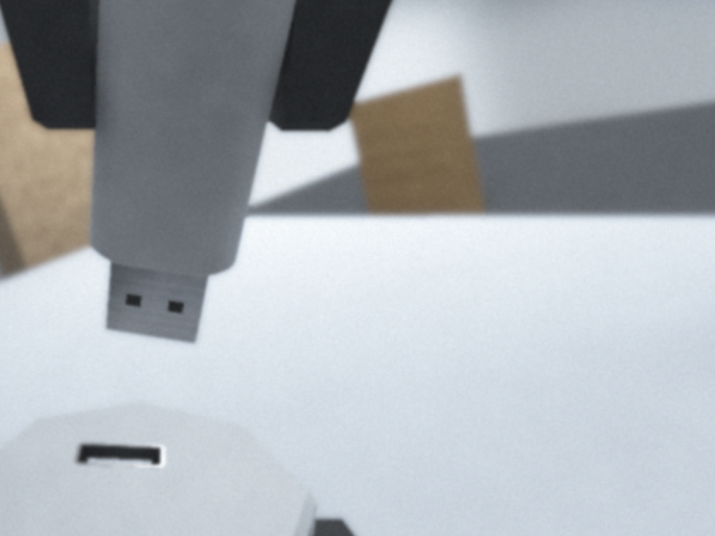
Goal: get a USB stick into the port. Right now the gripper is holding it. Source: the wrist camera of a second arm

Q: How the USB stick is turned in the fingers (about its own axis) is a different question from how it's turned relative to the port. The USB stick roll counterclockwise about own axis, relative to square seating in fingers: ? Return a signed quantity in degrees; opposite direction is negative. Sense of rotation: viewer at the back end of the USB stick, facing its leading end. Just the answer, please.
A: -6

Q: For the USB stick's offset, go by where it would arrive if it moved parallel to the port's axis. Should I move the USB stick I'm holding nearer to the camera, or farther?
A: I should move it farther.

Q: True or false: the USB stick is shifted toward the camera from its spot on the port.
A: True

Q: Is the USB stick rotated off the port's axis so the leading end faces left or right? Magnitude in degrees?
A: Left, 4 deg

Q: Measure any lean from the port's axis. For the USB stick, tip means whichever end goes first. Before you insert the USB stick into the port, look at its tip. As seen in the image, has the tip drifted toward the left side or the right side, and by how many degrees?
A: The left side, 4 degrees

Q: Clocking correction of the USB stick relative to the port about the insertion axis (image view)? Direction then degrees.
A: CCW 5 deg

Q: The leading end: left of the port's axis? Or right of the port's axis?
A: Right

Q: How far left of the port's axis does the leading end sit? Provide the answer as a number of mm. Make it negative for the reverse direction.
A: -4.4

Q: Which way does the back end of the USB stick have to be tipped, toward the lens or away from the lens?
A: Away from the lens

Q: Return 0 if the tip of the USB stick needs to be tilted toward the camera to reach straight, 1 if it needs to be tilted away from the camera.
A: 0
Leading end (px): [152, 327]
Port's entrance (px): [120, 454]
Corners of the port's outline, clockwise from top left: [81, 443], [161, 446], [161, 466], [76, 462]
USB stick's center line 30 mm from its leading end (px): [182, 102]
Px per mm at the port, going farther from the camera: 3.7
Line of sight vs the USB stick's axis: 50 deg
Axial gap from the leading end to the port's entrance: 22.9 mm
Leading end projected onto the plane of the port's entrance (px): [149, 474]
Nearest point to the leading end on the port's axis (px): [119, 314]
